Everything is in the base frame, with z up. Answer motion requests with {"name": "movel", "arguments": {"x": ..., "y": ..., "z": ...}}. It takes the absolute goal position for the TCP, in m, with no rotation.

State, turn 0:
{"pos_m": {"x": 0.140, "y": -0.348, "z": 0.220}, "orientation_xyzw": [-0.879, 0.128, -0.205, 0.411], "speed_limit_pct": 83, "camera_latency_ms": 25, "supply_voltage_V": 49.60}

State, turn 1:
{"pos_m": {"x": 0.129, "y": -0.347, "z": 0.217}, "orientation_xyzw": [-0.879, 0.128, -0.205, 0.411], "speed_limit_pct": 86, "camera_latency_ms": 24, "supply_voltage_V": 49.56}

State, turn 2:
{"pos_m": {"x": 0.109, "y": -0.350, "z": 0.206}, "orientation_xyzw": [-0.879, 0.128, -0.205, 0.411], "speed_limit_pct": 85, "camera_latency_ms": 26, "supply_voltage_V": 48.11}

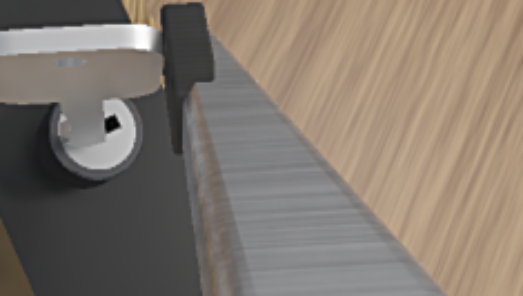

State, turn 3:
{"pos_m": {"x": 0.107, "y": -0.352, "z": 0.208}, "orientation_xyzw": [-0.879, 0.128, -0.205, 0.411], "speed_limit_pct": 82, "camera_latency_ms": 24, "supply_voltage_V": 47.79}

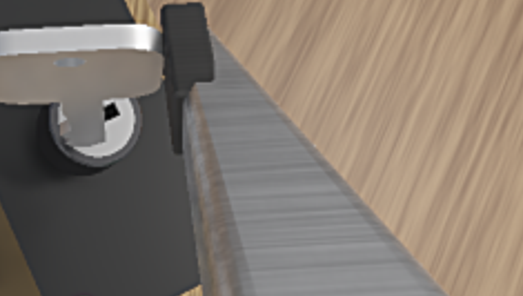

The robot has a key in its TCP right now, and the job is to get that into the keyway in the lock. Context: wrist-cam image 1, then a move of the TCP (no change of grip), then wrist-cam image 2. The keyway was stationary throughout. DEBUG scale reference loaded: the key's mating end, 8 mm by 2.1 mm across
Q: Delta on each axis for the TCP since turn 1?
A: {"x": -0.022, "y": -0.005, "z": -0.009}
